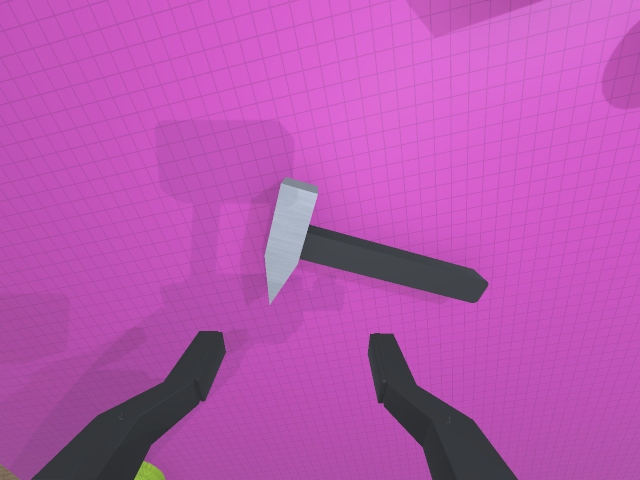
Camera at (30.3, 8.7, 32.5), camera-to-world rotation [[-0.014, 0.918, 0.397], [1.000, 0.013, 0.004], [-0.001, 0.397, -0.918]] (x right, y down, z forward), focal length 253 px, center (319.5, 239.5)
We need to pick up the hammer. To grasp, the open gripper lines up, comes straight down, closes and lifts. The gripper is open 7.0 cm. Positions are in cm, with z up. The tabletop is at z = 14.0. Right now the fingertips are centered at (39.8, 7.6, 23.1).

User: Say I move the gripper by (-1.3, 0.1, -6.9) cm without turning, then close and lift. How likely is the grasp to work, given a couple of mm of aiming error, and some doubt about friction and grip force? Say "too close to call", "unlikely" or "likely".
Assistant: too close to call
